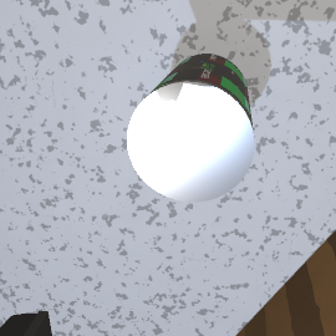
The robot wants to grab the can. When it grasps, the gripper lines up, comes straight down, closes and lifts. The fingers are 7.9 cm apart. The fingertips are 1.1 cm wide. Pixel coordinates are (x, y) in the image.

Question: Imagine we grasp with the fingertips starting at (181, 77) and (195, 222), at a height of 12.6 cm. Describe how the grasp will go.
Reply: The fingers miss it, and close on air.
